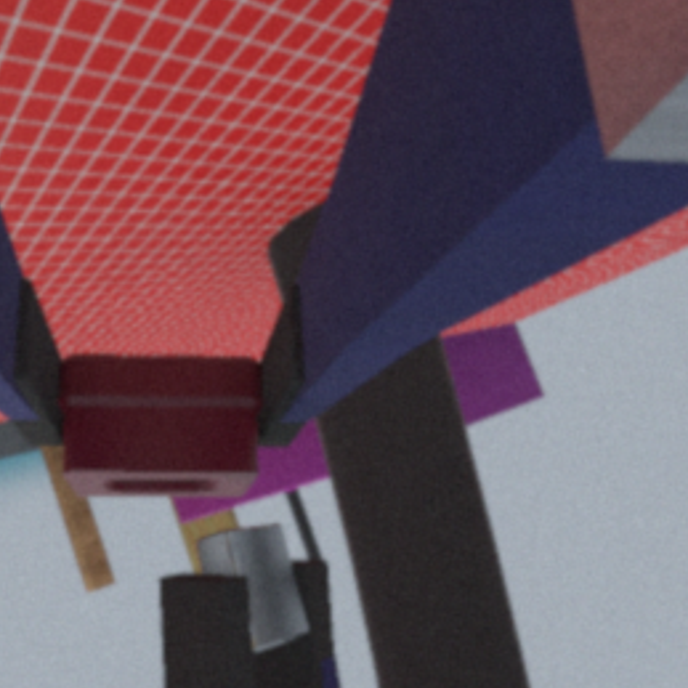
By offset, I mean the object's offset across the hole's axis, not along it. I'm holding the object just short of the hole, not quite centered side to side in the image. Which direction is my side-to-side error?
Rightward.

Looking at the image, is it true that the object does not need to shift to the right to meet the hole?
Yes

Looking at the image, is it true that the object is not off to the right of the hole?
No

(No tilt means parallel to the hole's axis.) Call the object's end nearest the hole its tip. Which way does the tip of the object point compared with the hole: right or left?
Left

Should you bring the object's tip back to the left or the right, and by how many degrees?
The right, 12°
